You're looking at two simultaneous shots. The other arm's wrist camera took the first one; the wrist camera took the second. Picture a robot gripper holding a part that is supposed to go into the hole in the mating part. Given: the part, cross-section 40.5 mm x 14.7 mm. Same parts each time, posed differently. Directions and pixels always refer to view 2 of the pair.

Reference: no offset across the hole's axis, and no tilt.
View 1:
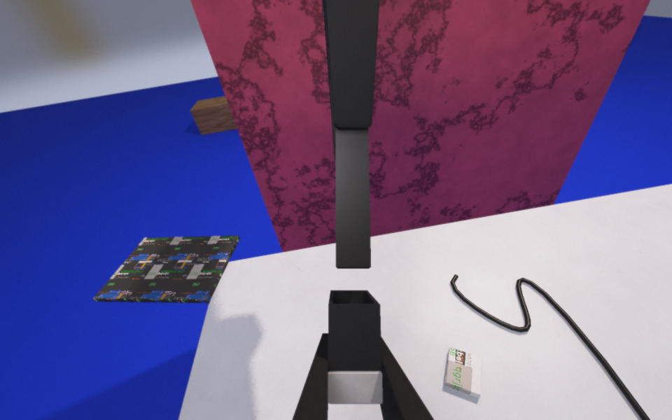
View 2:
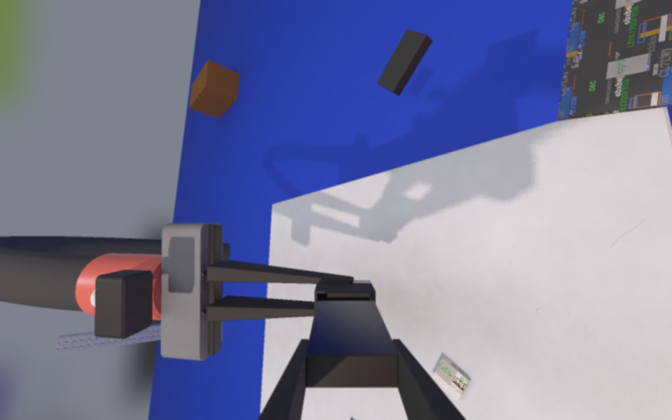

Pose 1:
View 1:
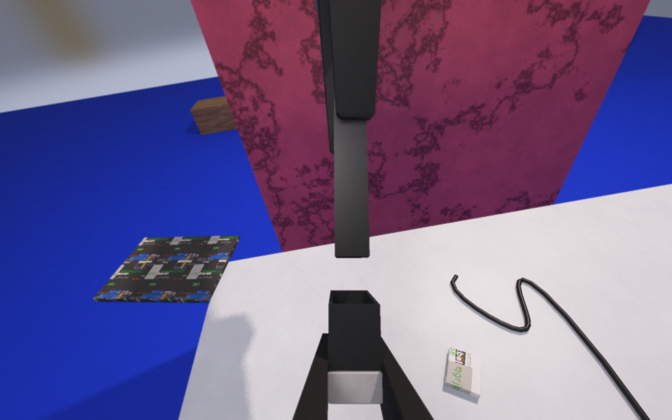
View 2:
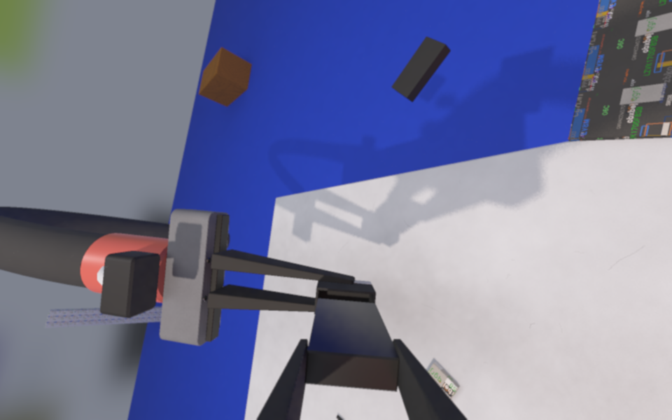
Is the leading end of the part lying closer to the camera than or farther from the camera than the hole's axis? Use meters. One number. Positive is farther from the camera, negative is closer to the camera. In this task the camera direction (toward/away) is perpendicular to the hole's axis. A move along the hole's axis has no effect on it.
-0.0005
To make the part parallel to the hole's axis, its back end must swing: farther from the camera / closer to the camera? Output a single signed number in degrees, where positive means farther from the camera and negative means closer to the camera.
0
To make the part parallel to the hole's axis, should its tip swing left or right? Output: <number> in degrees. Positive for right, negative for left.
0
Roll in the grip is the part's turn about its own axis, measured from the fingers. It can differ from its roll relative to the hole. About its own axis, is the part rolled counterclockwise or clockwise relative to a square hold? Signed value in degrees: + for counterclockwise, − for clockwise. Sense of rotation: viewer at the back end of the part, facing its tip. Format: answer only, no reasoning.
-5
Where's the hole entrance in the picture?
x=345, y=303
